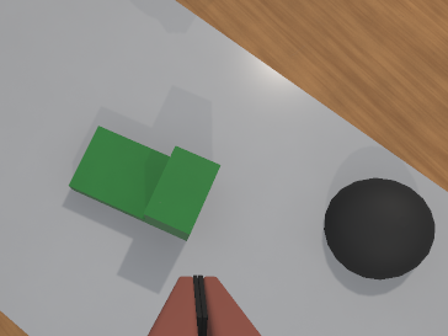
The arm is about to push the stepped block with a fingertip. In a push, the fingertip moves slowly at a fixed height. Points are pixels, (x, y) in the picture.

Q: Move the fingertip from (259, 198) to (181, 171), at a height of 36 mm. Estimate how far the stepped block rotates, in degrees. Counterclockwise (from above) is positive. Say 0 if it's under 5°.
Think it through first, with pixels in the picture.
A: In the picture, it goes mostly left.
The center of mass is at (157, 187). Projected to the push's height, it's at (156, 179).
The push's line passes above the center of mass.
Pushing left, above the center of mass, turns it counterclockwise.
Answer: 13
